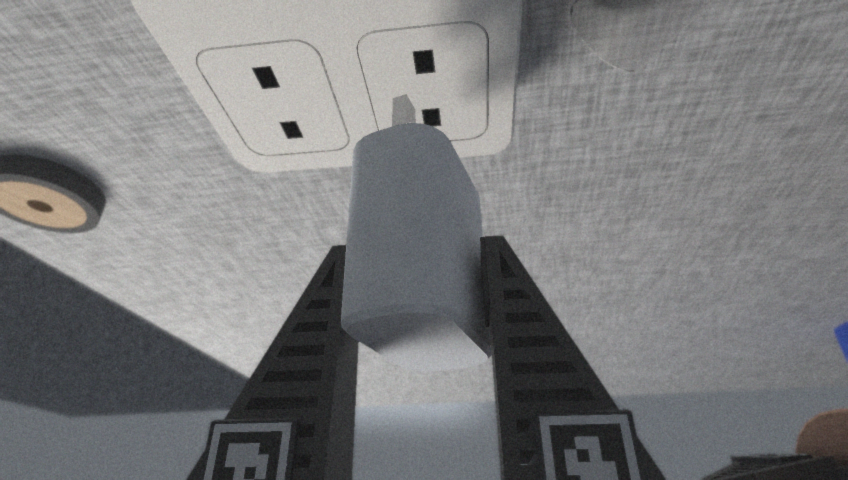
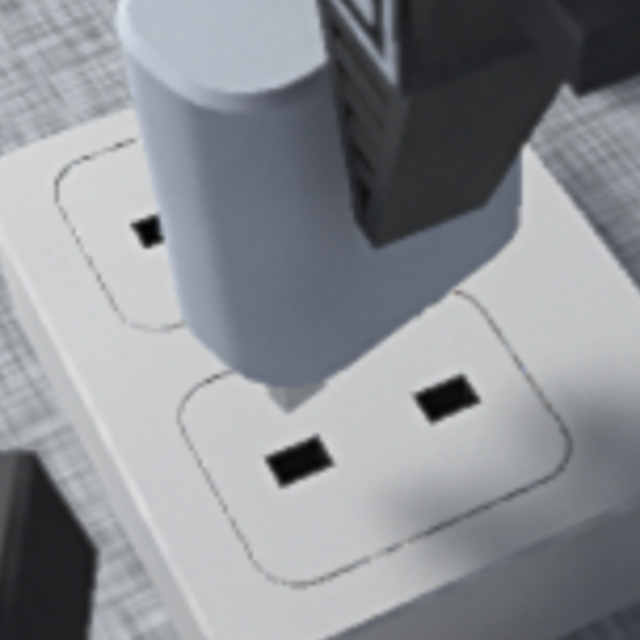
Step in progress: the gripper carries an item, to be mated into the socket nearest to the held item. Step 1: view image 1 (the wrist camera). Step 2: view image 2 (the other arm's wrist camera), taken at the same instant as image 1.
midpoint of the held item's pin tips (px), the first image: [419, 128]
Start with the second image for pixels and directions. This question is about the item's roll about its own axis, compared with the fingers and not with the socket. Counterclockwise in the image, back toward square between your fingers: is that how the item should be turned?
No
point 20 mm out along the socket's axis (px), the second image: [366, 336]
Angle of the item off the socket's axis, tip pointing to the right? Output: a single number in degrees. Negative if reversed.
+1
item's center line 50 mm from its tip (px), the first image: [422, 287]
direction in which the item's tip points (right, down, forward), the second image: [0.00, 0.57, 0.82]
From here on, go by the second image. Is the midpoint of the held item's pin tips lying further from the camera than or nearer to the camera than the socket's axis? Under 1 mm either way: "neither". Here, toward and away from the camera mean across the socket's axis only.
further
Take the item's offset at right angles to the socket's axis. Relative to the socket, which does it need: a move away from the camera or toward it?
toward
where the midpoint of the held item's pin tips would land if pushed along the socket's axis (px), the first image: [419, 91]
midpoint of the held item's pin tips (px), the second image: [362, 345]
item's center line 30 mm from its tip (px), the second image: [346, 187]
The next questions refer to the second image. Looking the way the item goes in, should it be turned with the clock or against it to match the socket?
With it
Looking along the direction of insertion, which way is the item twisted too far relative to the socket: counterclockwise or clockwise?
counterclockwise
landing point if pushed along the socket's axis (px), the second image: [368, 414]
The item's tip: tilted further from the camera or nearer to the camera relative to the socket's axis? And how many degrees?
further, 1°
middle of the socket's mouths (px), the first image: [428, 91]
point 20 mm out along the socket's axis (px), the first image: [429, 141]
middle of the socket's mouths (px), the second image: [374, 429]
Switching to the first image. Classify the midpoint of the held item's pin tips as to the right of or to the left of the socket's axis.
left
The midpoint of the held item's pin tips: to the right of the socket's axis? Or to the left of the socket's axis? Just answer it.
left
